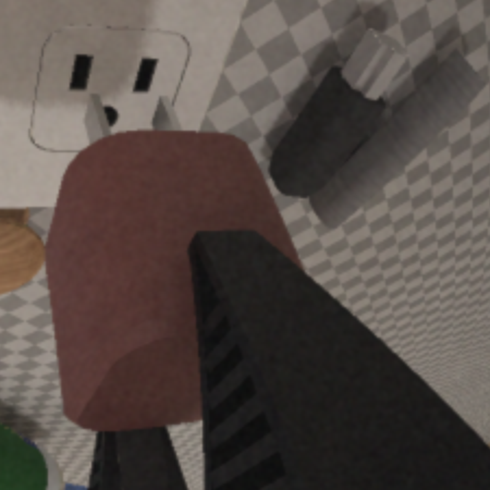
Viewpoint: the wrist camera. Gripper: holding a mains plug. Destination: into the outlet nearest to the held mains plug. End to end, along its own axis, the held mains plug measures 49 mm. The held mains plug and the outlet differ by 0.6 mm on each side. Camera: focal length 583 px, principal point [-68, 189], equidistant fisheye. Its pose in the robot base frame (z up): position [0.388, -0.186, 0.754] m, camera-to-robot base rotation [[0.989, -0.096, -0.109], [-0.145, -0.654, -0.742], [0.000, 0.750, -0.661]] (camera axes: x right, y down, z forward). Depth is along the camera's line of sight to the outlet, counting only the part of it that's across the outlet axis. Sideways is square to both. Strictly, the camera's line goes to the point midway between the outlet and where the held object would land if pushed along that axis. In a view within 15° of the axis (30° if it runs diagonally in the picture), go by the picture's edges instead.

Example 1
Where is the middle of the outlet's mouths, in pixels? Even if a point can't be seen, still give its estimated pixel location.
[108, 95]
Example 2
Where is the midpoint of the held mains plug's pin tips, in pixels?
[119, 128]
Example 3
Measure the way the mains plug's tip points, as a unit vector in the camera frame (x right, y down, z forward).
[0.00, -0.75, 0.66]
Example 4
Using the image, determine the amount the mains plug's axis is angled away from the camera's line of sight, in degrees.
45.6
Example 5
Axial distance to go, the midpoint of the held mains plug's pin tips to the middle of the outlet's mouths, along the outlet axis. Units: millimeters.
9.9 mm
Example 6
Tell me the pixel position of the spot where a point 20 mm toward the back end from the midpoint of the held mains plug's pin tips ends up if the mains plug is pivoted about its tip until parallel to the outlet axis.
[145, 216]
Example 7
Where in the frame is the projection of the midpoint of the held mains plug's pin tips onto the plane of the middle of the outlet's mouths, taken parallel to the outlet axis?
[107, 93]
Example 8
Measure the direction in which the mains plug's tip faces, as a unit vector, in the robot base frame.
[0.00, 0.00, -1.00]
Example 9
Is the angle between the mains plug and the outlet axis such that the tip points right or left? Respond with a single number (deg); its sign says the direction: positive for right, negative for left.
-0.2
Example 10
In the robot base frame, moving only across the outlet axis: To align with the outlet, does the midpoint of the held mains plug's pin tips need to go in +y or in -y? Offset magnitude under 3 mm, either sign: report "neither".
neither
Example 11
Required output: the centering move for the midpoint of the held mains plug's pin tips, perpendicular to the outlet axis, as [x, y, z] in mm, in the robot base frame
[0.2, -0.5, 0.0]
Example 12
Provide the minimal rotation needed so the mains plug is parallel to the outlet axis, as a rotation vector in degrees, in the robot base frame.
[0, 0, 0]
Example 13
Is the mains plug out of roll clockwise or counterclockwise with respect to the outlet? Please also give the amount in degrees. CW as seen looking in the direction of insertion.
0.0 deg
